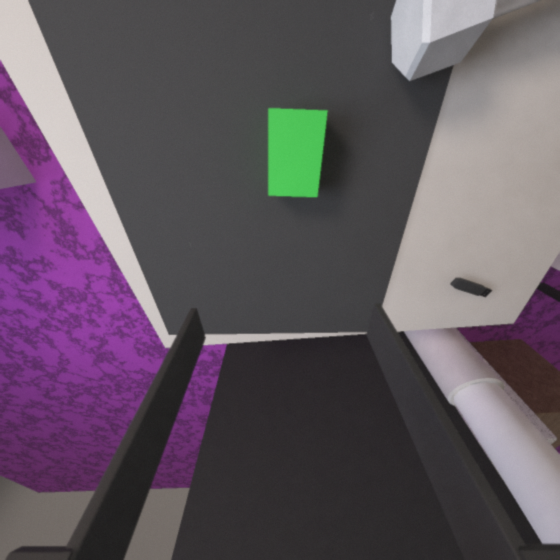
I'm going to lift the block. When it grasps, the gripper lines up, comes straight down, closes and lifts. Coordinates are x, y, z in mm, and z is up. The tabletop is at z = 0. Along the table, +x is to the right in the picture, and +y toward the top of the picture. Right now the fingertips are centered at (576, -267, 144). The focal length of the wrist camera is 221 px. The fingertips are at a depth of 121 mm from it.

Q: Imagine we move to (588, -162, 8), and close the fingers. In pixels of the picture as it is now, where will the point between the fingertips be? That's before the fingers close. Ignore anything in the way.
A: (298, 107)

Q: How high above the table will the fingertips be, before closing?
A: 8 mm

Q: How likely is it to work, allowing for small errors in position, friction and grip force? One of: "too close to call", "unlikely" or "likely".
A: likely

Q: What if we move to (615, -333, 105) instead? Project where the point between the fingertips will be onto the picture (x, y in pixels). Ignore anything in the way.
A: (328, 345)

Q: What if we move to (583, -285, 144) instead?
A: (296, 342)
